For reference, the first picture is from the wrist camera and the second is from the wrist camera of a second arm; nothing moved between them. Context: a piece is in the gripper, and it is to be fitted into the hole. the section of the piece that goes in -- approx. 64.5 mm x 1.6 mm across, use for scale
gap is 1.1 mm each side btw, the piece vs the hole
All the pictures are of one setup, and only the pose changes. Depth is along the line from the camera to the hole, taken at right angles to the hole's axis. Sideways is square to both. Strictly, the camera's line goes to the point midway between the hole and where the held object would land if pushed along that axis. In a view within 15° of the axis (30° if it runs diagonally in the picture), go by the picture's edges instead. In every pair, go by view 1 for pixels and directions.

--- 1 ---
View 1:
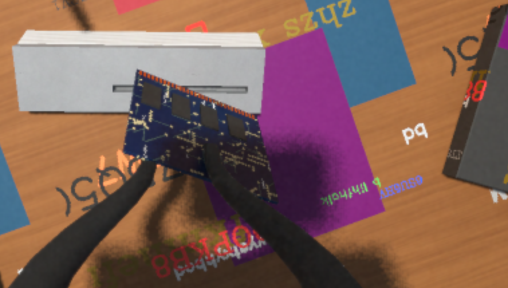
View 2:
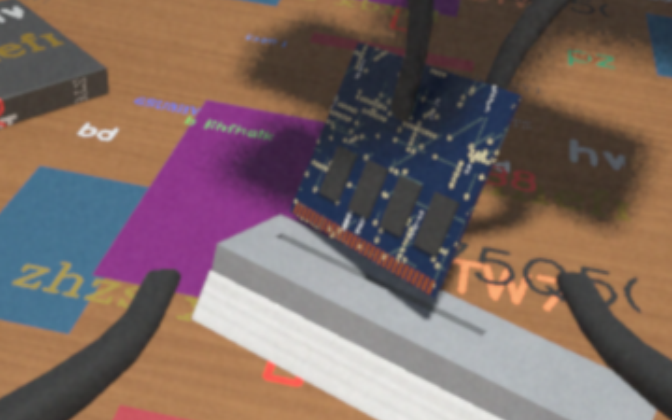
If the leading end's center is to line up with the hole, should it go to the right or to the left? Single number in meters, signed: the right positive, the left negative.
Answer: -0.009
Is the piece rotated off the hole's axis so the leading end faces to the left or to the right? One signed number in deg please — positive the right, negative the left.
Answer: +3
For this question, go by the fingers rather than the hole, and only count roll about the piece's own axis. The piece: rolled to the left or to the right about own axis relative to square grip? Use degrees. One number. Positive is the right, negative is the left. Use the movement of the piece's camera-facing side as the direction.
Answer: +24
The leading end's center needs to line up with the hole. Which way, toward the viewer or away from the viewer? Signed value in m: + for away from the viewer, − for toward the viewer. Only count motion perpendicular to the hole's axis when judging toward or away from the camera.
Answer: -0.002
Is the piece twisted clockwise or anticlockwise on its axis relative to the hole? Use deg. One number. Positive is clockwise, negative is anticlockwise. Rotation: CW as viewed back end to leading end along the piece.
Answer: +24
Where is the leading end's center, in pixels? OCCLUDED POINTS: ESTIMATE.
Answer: (198, 94)
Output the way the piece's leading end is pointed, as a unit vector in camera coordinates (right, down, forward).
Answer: [0.00, -0.59, 0.81]

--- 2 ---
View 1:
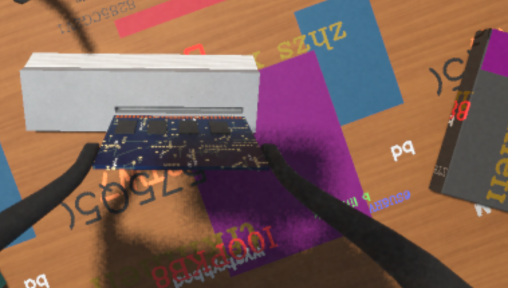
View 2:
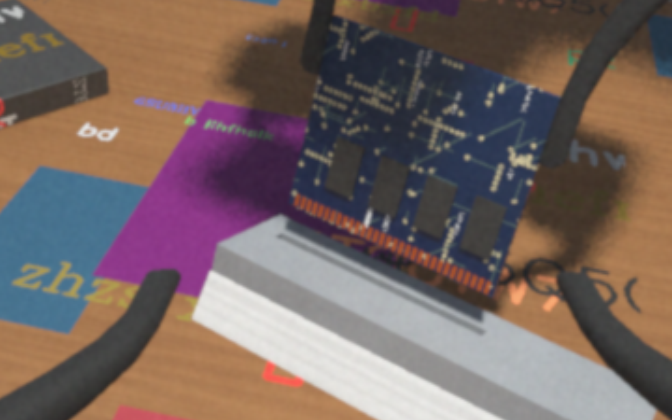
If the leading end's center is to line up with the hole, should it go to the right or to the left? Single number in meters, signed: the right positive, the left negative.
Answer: 0.000
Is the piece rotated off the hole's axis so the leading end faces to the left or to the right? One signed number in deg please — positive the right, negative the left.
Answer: 0
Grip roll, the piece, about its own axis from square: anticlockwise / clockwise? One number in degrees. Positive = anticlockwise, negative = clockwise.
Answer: 0
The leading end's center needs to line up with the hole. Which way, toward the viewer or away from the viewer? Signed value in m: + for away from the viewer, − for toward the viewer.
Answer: 0.000
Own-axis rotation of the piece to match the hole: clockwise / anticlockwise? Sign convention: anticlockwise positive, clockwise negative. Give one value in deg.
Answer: 0
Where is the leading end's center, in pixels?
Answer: (179, 117)
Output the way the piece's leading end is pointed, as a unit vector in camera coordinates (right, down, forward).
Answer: [-0.02, -0.31, 0.95]

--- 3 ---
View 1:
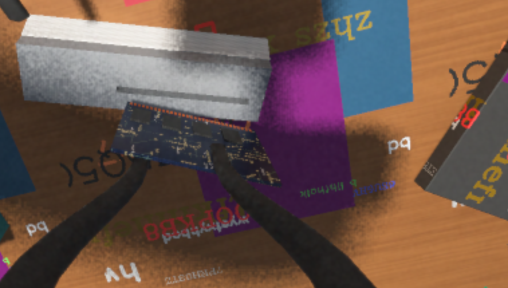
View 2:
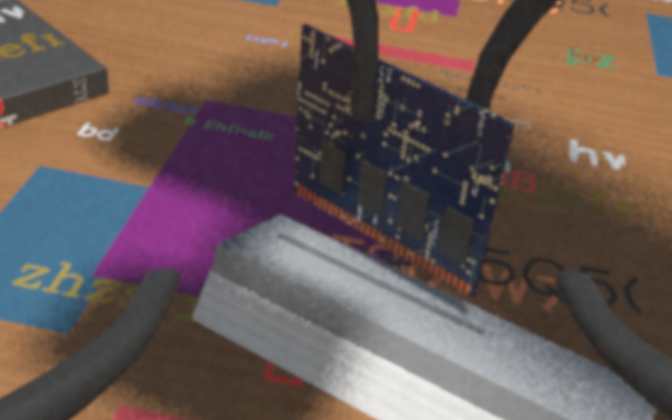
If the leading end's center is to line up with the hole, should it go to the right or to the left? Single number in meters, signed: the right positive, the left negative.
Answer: -0.004
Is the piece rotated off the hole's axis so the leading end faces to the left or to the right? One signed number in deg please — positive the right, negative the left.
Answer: -2
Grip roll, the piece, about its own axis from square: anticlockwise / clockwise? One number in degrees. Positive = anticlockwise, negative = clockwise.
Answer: -13
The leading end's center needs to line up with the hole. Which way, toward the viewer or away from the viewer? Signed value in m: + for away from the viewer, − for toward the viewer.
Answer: -0.007
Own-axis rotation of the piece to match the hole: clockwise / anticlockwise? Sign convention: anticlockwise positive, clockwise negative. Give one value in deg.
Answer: +8
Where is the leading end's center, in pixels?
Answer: (191, 117)
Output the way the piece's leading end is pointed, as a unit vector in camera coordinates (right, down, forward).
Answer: [-0.02, -0.31, 0.95]

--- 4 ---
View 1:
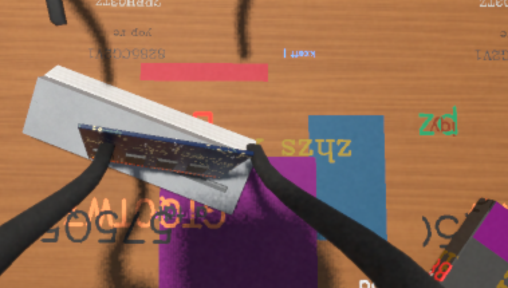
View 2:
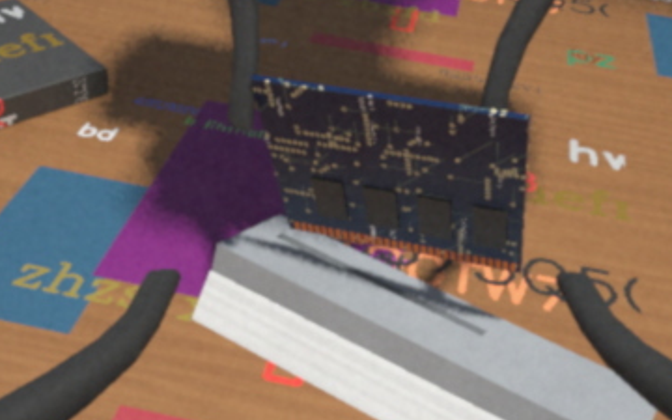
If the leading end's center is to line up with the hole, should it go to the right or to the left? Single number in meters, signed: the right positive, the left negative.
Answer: +0.006
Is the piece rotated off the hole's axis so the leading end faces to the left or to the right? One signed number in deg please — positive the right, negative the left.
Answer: 0
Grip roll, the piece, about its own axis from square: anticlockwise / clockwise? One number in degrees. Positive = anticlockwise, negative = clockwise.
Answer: -7
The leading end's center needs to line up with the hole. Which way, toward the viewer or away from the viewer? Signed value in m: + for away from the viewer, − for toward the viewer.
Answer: +0.002
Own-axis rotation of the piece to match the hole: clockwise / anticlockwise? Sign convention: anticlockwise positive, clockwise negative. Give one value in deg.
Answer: -12
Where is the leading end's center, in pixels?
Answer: (154, 167)
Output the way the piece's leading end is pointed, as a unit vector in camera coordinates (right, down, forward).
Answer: [-0.14, 0.31, 0.94]

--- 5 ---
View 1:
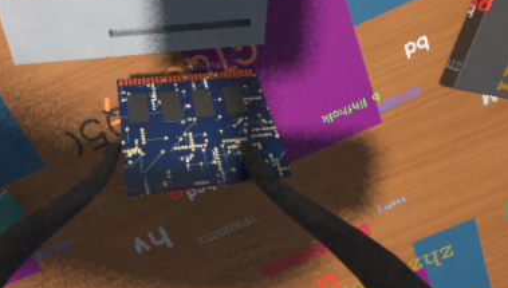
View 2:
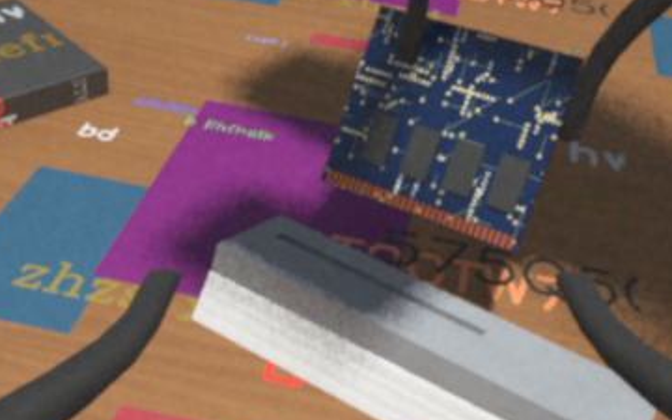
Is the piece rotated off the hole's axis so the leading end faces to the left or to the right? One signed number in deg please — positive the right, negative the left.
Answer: -1
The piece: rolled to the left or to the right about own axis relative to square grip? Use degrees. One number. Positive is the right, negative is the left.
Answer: +3
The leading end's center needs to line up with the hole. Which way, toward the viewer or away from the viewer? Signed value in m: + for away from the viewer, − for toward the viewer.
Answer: -0.016
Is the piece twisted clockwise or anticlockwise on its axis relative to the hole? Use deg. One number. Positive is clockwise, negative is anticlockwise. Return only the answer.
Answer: +4
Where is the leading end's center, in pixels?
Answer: (187, 75)
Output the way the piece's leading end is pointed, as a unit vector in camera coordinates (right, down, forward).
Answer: [-0.16, -0.80, 0.57]
